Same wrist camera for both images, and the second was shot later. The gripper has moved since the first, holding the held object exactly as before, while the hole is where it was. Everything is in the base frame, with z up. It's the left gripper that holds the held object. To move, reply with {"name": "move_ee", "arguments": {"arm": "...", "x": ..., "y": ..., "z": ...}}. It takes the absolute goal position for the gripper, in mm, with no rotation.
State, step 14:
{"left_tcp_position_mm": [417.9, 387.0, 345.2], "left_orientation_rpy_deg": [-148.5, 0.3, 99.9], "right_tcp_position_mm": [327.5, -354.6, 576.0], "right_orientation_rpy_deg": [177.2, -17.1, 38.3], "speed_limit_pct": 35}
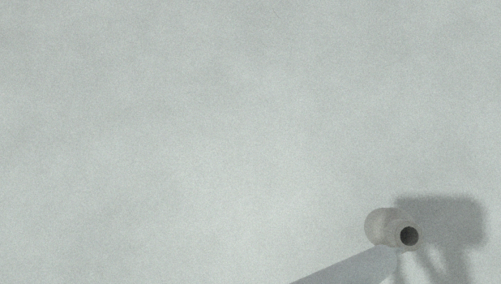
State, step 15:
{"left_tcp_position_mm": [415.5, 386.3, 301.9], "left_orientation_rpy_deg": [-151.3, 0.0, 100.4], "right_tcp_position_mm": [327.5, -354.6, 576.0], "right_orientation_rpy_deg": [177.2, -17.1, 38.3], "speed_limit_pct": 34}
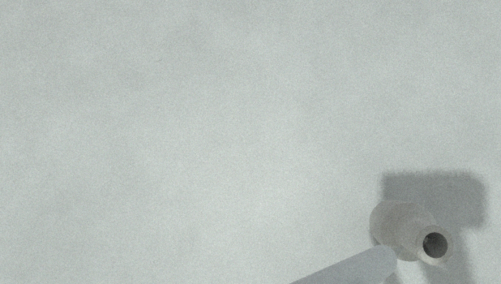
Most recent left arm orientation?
[-151.3, 0.0, 100.4]
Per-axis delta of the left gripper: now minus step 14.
[-2.4, -0.7, -43.3]
